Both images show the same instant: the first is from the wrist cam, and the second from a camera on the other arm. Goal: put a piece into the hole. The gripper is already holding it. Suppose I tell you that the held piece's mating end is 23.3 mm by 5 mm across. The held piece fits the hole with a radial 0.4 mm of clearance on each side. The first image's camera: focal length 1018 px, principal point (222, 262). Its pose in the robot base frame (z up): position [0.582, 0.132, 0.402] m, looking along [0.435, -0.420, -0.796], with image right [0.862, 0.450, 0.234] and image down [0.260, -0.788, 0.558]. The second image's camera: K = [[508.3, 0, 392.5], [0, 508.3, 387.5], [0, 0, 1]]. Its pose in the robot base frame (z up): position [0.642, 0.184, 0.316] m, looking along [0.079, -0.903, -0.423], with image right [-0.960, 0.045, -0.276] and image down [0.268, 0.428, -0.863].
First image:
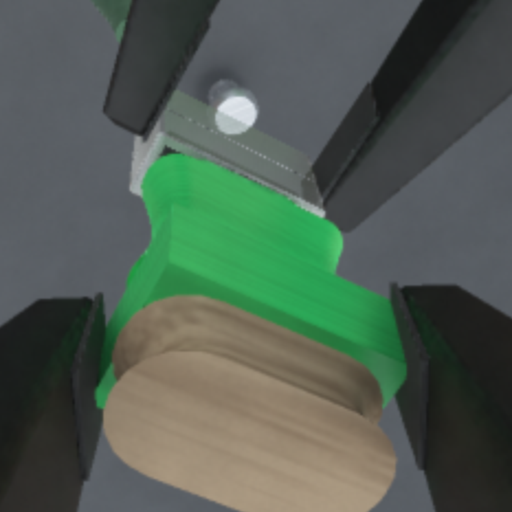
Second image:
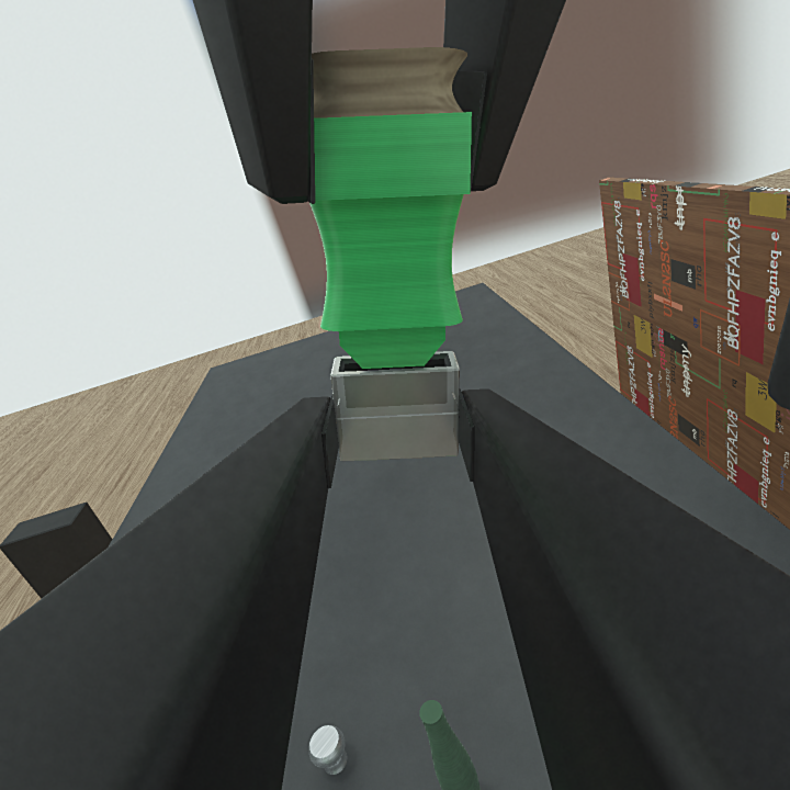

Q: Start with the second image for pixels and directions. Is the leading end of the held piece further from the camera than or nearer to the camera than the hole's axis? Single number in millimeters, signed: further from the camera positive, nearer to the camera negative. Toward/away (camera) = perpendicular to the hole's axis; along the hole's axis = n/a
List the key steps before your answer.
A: The second image: tip at (393, 364), hole at (394, 362)
The first image: tip at (242, 186), hole at (228, 202)
Let g be the gap along the axis, d the offset away from the second image's camera, and s the offset to the right in the second image
s ≈ -0.3 mm
In the second image it looks -0.6 mm out along the axis: 0.92 g + 0.4 d = -0.6
In the first image it looks -2.2 mm out along the axis: 0.42 g + 0.75 d - 0.51 s = -2.2
Solving: g = 0.9 mm, d = -3.7 mm
So: -3.7
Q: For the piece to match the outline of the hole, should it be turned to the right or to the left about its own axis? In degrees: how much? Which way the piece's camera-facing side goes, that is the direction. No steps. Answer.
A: 1 degree left
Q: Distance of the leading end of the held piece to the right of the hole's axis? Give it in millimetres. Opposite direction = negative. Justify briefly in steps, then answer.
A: Tip at (393, 364), hole at (394, 362)
Gap along the axis ≈ 1.0 mm
Pushed straight in, it lands at (393, 368)
Its miss has a component of 1.4 px to the left
Scale that way ≈ 4.28 px/mm
Offset = 1.4 / 4.28 = 0.3 mm
So: -0.3
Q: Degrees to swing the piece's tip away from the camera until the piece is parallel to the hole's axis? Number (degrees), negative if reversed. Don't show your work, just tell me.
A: 4
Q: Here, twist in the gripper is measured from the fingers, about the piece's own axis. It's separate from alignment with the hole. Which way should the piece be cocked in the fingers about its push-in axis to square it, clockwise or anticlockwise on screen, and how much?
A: anticlockwise, 30°
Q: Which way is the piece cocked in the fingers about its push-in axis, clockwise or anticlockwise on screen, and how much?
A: clockwise, 30°
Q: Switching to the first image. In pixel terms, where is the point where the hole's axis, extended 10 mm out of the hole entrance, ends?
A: (231, 230)
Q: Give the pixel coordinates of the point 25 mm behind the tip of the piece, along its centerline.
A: (245, 271)
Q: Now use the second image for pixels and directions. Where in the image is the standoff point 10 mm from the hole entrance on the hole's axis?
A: (392, 322)
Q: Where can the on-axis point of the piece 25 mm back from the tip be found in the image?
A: (388, 253)
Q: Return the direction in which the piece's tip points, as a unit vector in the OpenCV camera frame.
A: [0.04, 0.92, 0.39]
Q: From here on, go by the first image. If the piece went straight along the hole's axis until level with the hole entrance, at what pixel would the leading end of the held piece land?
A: (241, 184)
